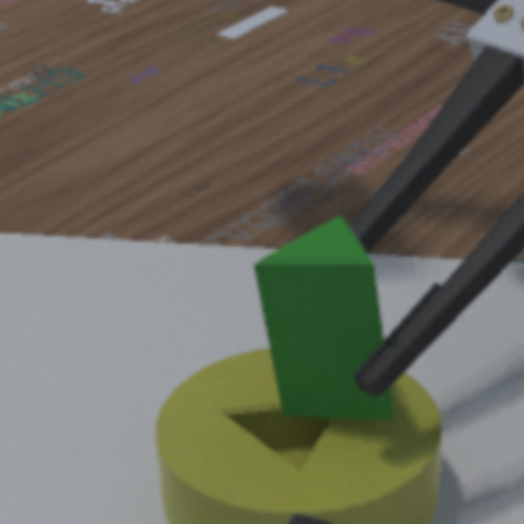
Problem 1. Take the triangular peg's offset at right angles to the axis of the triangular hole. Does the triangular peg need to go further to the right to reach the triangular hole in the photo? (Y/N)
N
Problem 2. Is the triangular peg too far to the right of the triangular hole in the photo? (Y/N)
Y
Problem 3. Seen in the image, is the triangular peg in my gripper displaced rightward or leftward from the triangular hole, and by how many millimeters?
Rightward, 12.8 mm
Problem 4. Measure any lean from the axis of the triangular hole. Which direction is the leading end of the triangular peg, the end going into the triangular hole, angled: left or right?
right
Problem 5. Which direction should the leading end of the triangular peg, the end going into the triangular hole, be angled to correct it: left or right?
left
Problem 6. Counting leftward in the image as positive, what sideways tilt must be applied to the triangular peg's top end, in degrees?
-8°
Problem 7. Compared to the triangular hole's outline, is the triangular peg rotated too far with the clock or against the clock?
against
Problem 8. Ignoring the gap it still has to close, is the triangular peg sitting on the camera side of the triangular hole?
No
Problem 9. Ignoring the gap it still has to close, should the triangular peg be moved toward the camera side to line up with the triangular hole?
Yes
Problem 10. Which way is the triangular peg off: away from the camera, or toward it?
away
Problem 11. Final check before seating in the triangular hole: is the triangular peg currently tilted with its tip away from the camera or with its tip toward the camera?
It is tilted with its tip 3° toward the camera.
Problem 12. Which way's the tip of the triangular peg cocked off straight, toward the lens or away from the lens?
Toward
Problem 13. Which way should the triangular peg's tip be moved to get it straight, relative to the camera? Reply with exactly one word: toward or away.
away
